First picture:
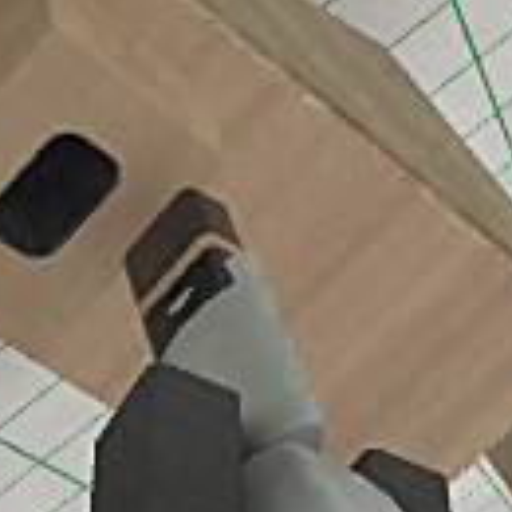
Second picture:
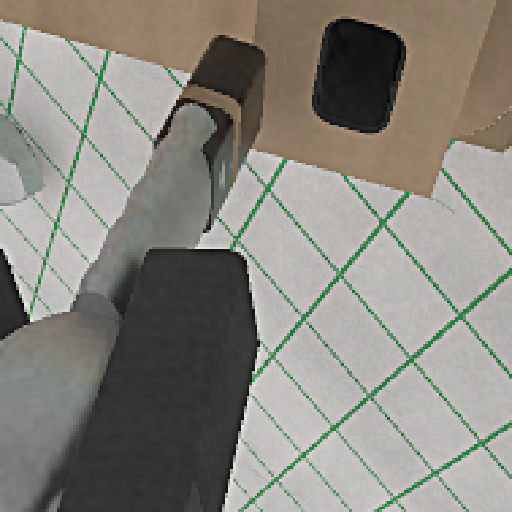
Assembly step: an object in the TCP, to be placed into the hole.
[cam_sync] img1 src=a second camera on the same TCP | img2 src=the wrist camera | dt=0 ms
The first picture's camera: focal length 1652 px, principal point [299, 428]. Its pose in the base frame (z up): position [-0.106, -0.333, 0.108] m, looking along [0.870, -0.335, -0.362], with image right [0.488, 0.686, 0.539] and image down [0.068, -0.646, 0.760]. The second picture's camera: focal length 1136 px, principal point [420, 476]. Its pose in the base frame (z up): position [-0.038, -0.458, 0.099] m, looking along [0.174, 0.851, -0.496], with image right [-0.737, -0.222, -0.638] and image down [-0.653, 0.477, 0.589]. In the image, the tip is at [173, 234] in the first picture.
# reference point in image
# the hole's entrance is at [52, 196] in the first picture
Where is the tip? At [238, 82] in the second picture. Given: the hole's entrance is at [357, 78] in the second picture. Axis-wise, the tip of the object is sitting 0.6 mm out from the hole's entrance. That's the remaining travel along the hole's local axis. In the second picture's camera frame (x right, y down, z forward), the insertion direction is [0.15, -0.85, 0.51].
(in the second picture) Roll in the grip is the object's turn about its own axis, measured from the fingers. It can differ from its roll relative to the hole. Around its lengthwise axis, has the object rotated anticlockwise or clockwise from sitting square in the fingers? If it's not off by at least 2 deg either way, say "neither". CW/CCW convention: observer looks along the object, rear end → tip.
Clockwise
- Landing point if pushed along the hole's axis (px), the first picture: [172, 231]
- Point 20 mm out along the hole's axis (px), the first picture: [72, 322]
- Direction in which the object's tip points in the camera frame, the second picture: [0.25, -0.81, 0.53]
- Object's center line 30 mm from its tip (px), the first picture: [255, 453]
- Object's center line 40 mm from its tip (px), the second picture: [64, 411]
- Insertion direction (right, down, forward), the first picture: [-0.20, -0.61, 0.77]

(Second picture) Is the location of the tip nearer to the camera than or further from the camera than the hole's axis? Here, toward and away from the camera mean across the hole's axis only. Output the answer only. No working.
Further

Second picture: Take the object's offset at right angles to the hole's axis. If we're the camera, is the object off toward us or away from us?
away from us
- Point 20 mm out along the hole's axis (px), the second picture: [316, 236]

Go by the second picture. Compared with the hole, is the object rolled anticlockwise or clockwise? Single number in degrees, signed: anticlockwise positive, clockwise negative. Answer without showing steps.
3

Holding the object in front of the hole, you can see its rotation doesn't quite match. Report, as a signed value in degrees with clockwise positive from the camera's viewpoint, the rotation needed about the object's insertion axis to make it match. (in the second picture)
+3 degrees
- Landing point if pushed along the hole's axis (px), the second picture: [239, 78]
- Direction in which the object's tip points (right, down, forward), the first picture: [-0.27, -0.66, 0.71]

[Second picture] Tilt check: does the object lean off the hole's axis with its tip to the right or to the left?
Right

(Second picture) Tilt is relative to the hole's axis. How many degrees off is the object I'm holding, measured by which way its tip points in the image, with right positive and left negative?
6°
